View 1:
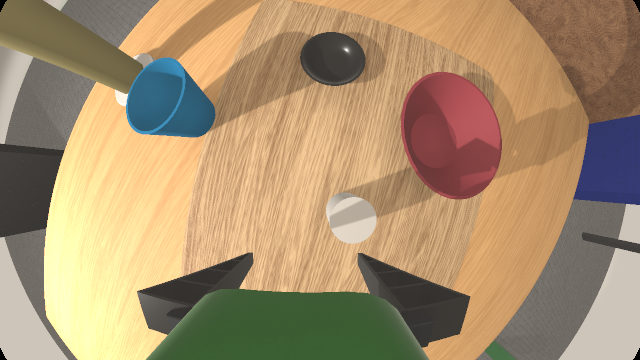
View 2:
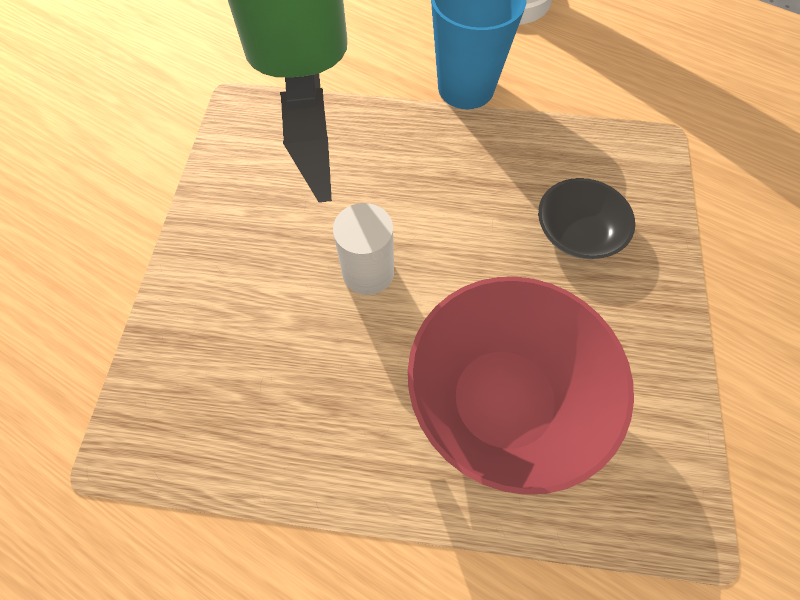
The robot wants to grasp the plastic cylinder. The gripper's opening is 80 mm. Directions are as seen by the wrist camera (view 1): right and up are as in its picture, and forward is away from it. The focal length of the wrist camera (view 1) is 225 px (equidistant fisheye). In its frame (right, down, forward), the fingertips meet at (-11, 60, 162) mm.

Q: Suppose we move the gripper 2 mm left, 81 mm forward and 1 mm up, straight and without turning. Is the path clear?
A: No
